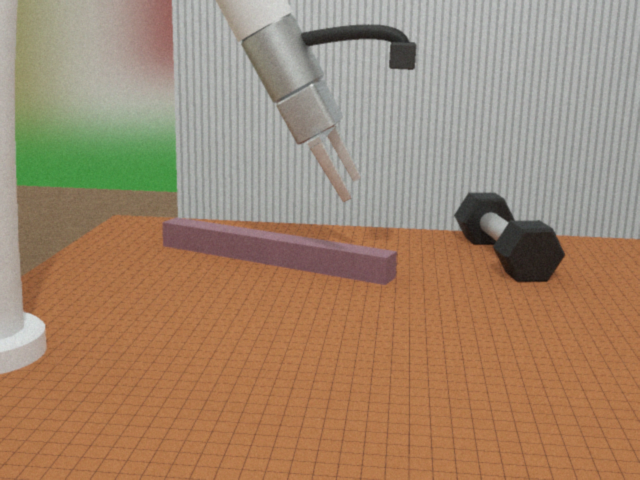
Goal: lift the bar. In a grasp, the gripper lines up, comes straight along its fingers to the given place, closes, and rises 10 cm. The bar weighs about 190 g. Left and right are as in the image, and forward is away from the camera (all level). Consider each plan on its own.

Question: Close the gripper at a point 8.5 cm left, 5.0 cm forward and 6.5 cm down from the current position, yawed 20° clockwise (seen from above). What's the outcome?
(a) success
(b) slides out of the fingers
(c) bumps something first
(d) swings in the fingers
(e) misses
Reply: a

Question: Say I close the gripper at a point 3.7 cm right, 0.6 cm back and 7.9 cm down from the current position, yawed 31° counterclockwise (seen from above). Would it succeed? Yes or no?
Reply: No

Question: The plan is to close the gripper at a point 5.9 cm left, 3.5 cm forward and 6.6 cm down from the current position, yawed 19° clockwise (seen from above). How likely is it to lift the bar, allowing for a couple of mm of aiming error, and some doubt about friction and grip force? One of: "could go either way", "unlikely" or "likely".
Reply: likely

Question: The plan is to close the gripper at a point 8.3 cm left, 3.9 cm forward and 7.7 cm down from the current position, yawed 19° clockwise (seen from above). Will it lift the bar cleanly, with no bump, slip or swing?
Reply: Yes

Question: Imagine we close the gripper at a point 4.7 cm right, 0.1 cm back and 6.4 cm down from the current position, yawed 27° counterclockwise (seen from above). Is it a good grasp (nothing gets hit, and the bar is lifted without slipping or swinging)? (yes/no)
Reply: no

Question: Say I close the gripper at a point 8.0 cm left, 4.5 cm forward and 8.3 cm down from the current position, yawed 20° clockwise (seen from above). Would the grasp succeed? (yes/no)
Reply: yes
